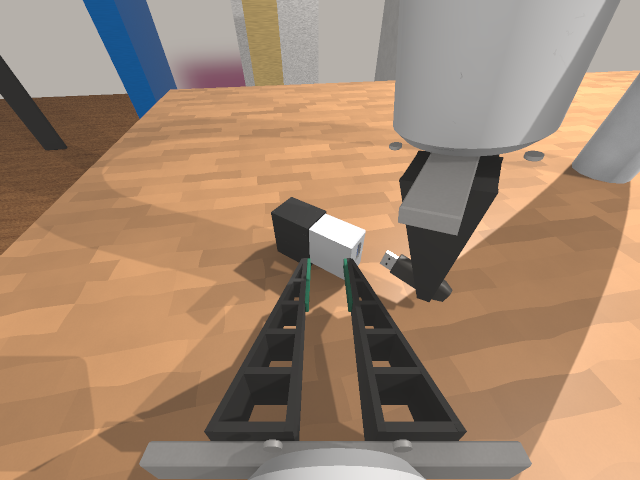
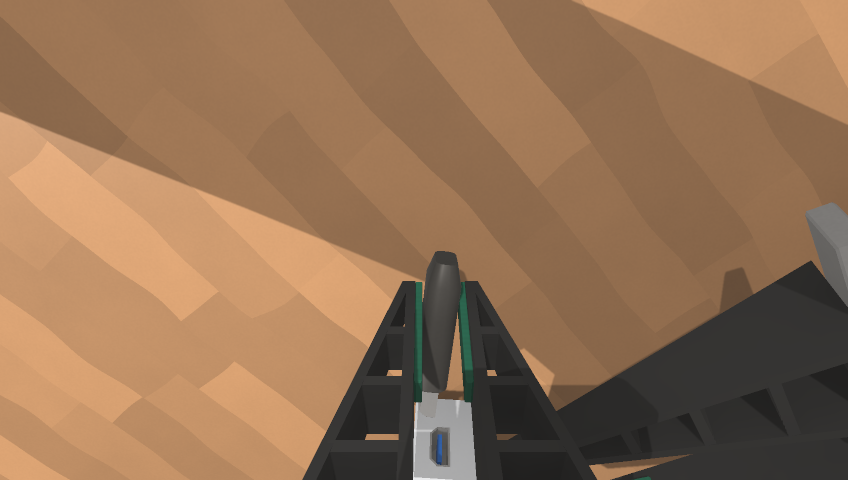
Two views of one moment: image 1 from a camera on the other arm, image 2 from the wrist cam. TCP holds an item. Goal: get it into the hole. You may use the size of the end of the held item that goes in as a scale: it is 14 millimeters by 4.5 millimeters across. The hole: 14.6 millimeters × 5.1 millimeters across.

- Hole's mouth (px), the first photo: (358, 250)
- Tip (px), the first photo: (383, 256)
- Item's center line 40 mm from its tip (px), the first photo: (437, 289)
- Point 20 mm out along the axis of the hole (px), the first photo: (384, 262)
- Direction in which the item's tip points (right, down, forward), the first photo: [-0.79, -0.53, 0.32]
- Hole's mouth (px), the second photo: (439, 446)
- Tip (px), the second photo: (426, 403)
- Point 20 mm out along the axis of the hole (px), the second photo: (444, 397)
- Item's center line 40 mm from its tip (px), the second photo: (443, 280)
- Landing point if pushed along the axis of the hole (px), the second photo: (423, 445)
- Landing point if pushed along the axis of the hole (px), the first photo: (361, 246)
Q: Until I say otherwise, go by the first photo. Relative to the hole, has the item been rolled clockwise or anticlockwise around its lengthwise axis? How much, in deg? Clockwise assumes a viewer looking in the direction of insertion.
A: Anticlockwise, 2 deg
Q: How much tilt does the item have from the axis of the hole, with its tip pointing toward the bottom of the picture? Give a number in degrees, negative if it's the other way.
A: -8
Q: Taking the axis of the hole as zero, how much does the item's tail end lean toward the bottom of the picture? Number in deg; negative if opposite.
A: 8
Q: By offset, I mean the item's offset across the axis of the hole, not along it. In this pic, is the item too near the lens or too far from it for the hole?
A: Too far
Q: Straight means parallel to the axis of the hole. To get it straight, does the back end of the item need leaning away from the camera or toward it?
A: Toward the camera
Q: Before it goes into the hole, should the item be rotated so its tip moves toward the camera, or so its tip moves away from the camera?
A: It should be rotated so its tip moves away from the camera.
